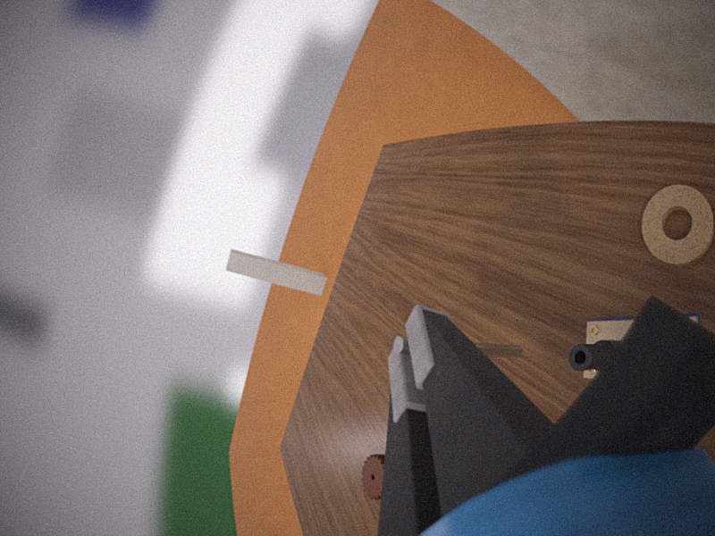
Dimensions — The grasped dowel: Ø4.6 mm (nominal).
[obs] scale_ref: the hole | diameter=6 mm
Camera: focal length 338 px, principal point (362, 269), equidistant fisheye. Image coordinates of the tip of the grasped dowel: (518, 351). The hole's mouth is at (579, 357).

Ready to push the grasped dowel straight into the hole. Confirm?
No. Shift the grasped dowel 3.3 mm toward the bottom of the picture and 3.7 mm nearer to the camera. Then push it straight in.
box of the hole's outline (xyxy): [574, 350, 585, 364]
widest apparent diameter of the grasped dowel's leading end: 13 px
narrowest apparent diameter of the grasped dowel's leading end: 10 px
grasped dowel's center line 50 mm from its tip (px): (406, 345)
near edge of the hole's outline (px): (585, 357)
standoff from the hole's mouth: 43.6 mm
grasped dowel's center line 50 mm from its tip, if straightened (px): (404, 348)
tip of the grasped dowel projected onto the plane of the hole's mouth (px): (572, 350)
